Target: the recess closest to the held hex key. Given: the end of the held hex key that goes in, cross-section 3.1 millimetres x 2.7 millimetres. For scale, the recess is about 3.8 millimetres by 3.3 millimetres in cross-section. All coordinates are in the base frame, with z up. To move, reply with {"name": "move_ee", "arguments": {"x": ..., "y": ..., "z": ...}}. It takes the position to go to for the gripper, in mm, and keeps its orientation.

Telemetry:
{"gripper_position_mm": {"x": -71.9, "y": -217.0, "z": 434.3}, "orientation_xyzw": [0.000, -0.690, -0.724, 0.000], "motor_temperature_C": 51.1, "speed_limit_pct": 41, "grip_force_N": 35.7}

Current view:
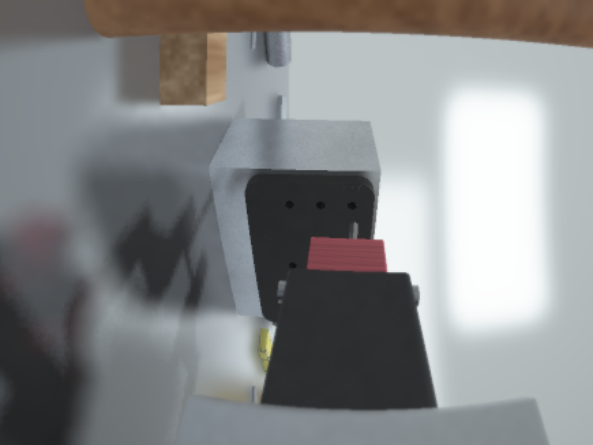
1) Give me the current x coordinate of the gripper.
-71.9
